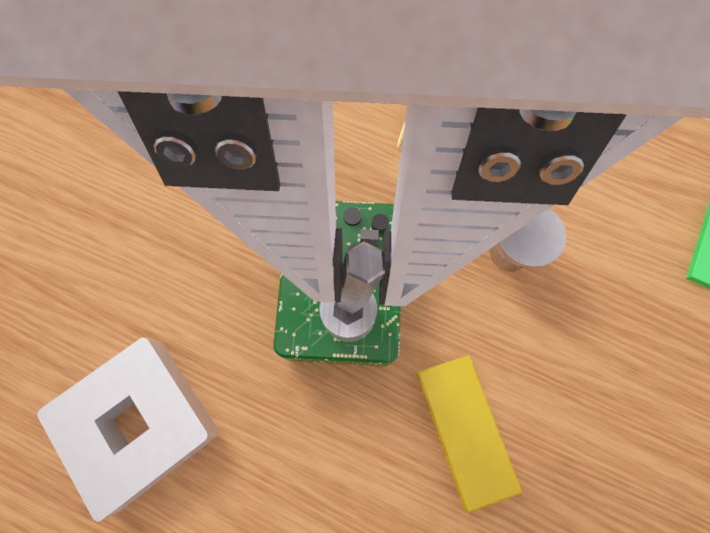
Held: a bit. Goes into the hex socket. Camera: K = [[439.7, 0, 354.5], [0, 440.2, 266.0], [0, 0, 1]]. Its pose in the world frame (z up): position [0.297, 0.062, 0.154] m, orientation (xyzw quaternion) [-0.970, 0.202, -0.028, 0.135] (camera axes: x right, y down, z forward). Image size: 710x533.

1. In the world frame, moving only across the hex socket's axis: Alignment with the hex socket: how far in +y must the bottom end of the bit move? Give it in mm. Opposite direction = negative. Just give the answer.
-2.1
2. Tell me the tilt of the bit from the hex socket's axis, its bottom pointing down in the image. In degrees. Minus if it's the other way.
-0.8
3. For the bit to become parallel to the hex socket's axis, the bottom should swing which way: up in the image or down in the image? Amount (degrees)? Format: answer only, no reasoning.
Down, 0.8°
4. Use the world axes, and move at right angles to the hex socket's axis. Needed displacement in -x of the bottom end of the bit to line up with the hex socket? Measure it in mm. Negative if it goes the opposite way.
+1.9
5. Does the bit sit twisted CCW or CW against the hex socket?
It sits twisted 7.2° CCW.
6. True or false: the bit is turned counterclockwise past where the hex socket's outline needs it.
True
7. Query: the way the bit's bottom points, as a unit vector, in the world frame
[-0.07, 0.05, -1.00]
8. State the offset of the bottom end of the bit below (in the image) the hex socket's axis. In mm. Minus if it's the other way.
-2.7
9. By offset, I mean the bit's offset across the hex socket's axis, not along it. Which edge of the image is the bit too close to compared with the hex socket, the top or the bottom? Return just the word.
top
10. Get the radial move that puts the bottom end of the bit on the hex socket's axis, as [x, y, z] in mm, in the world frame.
[-1.9, -2.1, 0.0]
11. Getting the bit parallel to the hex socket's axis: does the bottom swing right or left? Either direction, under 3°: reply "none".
Right
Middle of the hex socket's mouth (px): (348, 308)
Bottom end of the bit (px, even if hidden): (351, 298)
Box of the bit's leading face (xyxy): [339, 286, 363, 311]
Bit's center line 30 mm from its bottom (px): (361, 272)
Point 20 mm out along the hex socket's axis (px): (347, 293)
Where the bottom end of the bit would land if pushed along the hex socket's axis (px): (351, 299)
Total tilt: 4.7°
